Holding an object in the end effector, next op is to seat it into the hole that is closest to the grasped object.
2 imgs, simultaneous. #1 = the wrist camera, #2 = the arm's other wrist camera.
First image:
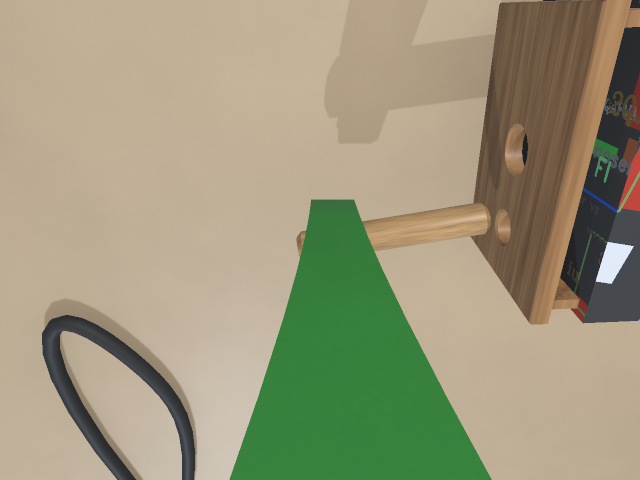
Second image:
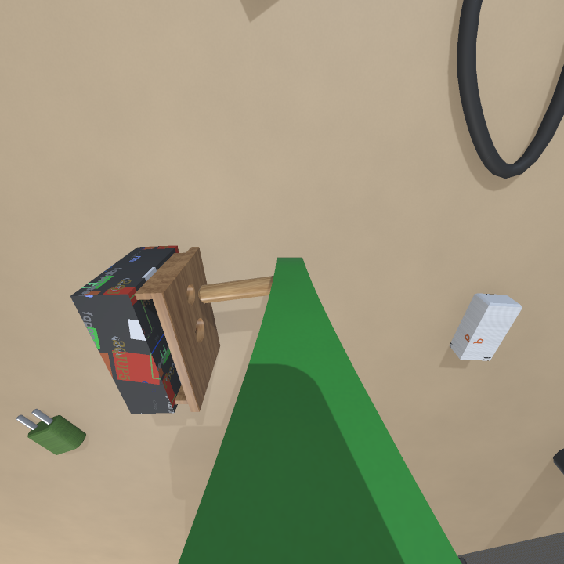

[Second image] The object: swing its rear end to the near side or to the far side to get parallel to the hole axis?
far side
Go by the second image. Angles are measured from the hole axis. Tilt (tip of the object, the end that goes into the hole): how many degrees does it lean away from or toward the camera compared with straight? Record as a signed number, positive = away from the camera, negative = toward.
5°
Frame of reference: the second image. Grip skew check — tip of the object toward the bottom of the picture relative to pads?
yes
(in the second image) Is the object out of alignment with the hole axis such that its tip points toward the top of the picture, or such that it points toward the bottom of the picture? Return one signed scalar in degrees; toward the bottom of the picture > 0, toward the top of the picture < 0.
5
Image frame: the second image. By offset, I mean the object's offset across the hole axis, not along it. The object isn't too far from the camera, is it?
Yes, it is.
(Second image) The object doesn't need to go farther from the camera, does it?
No, it doesn't.
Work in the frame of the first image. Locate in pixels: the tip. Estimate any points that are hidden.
[486, 217]
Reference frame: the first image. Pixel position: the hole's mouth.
[502, 227]
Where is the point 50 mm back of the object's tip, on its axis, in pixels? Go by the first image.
[323, 243]
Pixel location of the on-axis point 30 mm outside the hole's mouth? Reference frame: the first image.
[401, 232]
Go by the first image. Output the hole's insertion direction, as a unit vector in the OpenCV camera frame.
[1.00, -0.05, -0.01]
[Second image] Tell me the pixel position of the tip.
[201, 294]
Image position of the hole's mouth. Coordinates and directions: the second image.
[191, 294]
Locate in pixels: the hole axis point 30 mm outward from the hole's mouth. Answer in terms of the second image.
[248, 292]
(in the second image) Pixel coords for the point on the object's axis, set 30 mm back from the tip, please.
[256, 287]
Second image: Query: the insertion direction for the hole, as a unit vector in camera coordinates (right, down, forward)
[-1.00, 0.04, 0.03]
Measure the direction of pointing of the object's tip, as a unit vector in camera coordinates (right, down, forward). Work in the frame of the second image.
[-0.99, 0.13, 0.11]
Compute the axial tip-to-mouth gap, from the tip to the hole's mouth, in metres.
0.0039 m
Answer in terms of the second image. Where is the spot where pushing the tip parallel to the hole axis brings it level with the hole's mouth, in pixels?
[193, 294]
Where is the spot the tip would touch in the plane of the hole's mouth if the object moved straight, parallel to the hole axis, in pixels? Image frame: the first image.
[499, 216]
